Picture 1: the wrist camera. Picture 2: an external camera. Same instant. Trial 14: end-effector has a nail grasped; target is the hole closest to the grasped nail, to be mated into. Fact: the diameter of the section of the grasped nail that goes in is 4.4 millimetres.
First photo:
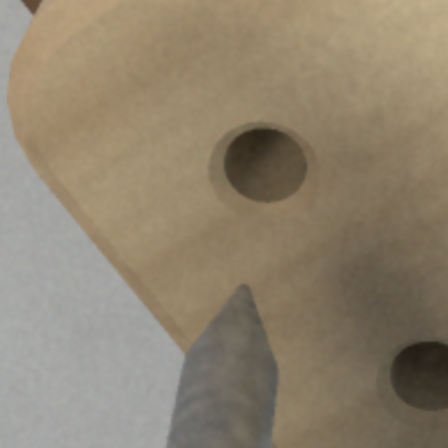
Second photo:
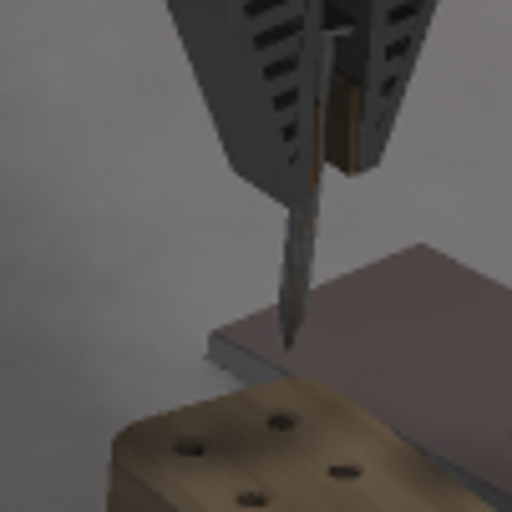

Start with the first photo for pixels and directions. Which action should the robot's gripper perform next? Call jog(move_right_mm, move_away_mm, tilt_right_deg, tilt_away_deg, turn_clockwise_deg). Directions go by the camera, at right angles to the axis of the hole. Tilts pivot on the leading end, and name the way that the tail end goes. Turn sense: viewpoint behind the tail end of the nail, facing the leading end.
jog(0.1, -0.1, 0, 0, 0)
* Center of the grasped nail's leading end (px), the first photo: (243, 289)
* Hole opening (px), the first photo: (264, 172)
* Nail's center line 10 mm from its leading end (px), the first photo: (222, 421)
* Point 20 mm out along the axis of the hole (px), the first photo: (228, 397)
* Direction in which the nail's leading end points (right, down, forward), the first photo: [0.11, -0.28, 0.95]
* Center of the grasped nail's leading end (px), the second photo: (287, 351)
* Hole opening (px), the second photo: (280, 419)
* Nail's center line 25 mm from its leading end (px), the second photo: (305, 197)
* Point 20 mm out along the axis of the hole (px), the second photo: (294, 300)
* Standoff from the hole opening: 11.5 mm
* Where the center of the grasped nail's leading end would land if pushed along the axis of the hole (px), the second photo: (280, 418)
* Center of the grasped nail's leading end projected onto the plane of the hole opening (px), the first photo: (262, 173)

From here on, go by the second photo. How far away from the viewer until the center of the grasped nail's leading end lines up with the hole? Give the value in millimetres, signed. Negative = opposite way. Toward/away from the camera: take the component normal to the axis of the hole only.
-0.1

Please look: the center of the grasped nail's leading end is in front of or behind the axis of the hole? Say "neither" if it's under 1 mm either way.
neither
